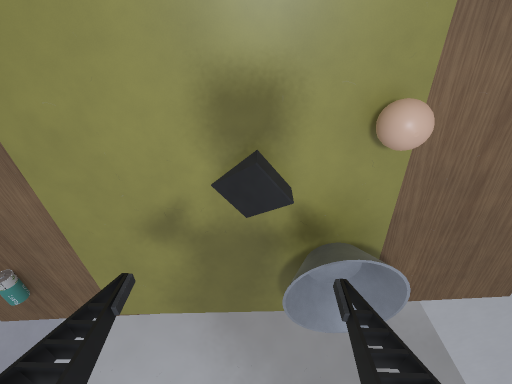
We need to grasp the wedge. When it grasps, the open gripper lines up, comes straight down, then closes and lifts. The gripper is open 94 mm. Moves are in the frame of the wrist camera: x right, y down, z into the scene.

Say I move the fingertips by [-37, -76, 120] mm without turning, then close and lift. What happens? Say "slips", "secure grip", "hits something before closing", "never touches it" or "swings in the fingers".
hits something before closing

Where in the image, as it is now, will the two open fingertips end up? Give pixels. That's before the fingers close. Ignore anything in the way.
[157, 154] and [255, 156]

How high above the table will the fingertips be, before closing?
17 mm

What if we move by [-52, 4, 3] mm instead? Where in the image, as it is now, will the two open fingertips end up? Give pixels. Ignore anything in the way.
[30, 284] and [224, 289]

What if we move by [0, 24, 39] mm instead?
[164, 294] and [314, 298]

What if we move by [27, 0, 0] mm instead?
[191, 277] and [390, 282]

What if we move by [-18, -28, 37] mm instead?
[134, 212] and [286, 216]

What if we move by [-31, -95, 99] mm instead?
[153, 128] and [262, 131]

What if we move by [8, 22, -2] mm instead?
[149, 326] and [352, 332]

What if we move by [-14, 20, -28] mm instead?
[58, 359] and [318, 366]

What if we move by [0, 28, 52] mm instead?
[171, 292] and [309, 296]
